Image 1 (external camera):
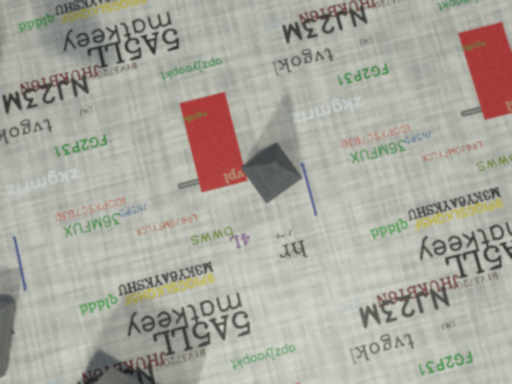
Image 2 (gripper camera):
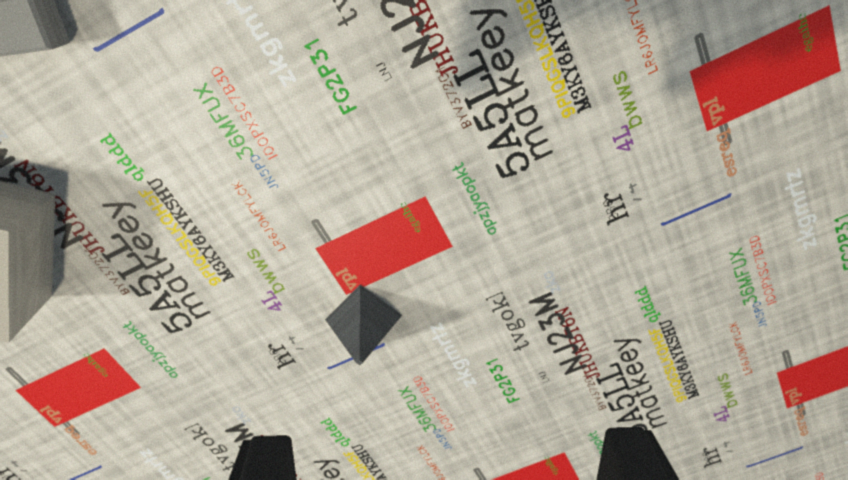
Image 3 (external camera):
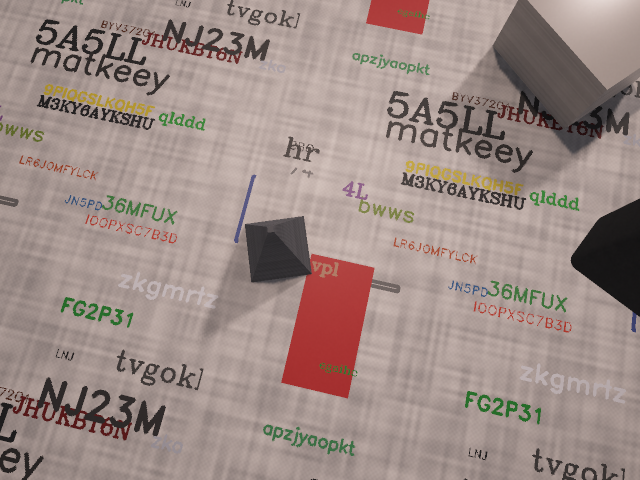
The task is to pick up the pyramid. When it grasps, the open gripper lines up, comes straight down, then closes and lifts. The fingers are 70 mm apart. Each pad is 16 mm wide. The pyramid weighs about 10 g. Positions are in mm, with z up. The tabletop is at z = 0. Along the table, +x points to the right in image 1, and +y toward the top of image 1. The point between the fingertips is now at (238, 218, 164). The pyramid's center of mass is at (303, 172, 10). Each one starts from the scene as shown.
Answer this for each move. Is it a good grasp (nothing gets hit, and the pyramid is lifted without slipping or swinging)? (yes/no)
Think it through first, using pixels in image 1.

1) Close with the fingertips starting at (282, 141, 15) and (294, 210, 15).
Open fingertips: (238, 221) and (258, 107)
Their height above the table: 15 mm
Way in: clear.
The fingers overlap it by 11 mm from their tips.
They meet a corner or a slope.
That's too steep for friction to hold.
Answer: no

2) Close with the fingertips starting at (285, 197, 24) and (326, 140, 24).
Open fingertips: (242, 125) and (315, 223)
Their height above the table: 24 mm
Way in: clear.
The fingers overlap it by 13 mm from their tips.
Width at the pads: 10 mm
Once gripped, the pads press on it about 20° from head-on.
Weight: about 10 g
Center of mass: (272, 170), 0 mm horizontally from the middle of where it's gripped
The pads can hold that.
Answer: yes
